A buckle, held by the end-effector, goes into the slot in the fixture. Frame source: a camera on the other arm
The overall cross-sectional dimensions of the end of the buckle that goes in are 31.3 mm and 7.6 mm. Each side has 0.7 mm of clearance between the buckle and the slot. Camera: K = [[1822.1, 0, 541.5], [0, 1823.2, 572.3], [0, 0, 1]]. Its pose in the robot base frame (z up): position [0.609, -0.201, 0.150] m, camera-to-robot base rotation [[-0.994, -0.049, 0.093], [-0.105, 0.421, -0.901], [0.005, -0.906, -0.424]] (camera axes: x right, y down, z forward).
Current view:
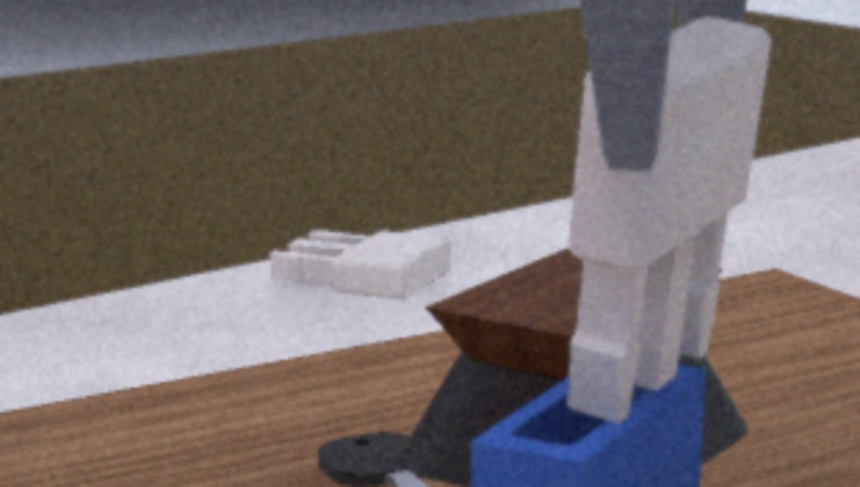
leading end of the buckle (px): (640, 378)
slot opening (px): (594, 401)
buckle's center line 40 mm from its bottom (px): (679, 83)
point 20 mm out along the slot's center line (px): (597, 252)
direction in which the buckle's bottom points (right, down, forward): [-0.09, 0.85, 0.52]
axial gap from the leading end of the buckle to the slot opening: 1.4 mm
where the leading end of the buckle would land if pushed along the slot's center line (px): (639, 388)
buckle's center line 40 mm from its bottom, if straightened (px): (649, 73)
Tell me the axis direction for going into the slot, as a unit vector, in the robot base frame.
[0.00, 0.00, -1.00]
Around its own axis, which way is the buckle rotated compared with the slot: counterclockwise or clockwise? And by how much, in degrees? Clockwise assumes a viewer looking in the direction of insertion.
clockwise, 1.6°
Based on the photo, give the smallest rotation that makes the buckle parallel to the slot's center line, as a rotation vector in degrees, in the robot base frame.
[6, 6, 0]
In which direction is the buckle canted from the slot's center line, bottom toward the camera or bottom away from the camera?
away
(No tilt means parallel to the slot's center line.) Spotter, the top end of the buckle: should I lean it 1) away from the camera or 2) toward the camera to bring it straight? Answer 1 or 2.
1
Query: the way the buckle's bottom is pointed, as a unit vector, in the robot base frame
[0.10, -0.10, -0.99]
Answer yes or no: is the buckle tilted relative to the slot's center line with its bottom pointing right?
no
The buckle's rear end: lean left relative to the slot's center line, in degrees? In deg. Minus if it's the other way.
-5.3
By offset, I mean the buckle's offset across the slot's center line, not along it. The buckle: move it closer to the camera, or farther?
Closer
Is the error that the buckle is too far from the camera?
Yes
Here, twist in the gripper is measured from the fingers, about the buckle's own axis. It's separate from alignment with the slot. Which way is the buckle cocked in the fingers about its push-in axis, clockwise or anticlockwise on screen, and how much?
clockwise, 9.8°
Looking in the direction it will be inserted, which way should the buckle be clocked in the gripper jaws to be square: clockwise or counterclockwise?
Counterclockwise
